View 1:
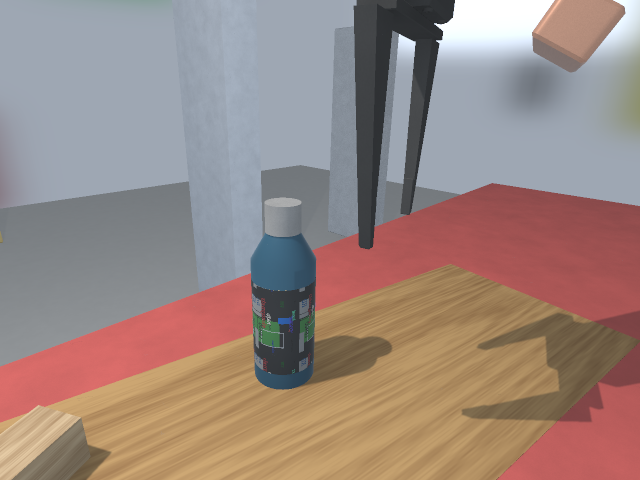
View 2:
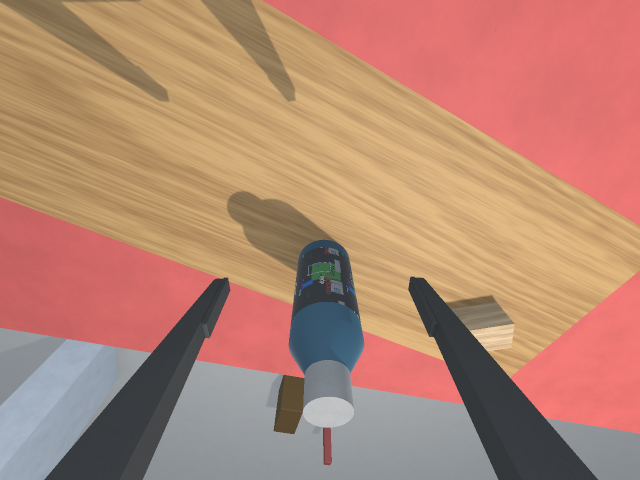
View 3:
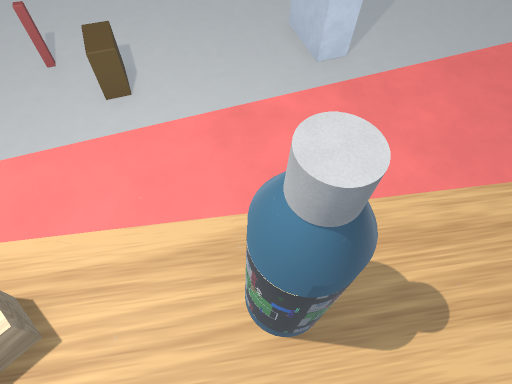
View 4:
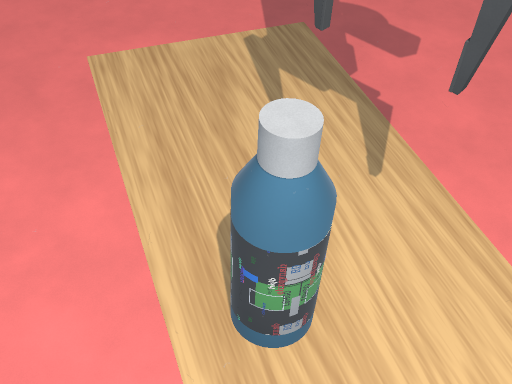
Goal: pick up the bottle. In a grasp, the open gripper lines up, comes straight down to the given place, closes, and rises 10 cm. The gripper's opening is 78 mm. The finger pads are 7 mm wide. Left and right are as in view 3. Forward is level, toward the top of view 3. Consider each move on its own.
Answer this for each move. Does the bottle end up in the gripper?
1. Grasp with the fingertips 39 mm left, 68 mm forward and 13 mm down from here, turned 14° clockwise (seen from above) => Yes.
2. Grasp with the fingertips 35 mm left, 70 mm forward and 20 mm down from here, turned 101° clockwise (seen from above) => No.
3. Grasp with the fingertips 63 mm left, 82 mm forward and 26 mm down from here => No.
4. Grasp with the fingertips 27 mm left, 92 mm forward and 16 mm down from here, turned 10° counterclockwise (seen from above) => No.
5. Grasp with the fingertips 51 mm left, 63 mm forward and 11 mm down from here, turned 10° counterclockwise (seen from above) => Yes.
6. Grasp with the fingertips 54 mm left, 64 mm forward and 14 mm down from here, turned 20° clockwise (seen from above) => Yes.
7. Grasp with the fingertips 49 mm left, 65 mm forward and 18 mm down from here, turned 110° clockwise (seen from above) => Yes.
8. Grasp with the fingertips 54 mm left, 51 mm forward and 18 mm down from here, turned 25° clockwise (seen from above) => No.
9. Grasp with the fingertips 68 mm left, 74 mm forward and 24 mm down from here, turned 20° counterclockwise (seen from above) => No.
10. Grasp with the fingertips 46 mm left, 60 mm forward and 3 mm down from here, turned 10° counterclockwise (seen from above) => Yes.
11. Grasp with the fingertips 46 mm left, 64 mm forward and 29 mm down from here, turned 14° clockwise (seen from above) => Yes.
